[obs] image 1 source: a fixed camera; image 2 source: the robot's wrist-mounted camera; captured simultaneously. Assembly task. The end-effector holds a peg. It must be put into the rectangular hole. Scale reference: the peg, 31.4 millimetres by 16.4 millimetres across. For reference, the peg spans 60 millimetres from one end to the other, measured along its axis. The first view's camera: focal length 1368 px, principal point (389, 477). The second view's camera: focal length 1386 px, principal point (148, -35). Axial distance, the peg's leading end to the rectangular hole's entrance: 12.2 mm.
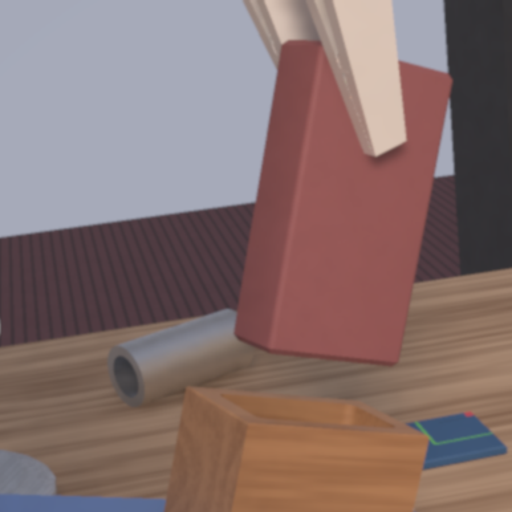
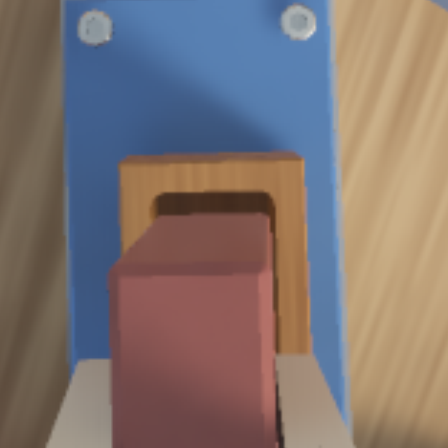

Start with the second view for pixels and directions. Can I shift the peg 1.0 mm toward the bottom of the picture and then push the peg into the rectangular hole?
No. That move goes the wrong way. Swing the peg's rear end 2.4° right, pivoting on its tip. Shift the peg 1.0 mm toward the top of the picture. Then slide it straight in.
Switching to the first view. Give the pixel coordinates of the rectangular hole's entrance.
(308, 410)
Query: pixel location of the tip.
(315, 353)
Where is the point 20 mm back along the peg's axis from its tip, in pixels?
(333, 257)
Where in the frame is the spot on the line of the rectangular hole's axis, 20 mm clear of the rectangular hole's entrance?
(327, 317)
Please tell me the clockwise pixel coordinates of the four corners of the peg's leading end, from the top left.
(238, 340), (356, 353), (392, 366), (270, 353)
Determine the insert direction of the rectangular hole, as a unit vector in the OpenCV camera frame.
[-0.21, 0.95, 0.23]
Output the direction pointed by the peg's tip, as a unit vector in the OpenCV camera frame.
[-0.19, 0.96, 0.20]
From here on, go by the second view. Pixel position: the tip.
(215, 325)
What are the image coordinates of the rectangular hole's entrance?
(215, 305)
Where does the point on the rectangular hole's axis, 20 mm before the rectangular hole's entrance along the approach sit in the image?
(215, 327)
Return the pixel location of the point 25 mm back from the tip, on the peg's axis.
(208, 358)
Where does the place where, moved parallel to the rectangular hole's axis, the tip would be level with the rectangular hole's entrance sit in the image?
(215, 312)
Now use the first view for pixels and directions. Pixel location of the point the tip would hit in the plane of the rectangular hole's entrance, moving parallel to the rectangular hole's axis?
(304, 410)
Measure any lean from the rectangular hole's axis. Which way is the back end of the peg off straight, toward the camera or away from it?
Away from the camera, by 2.0°.
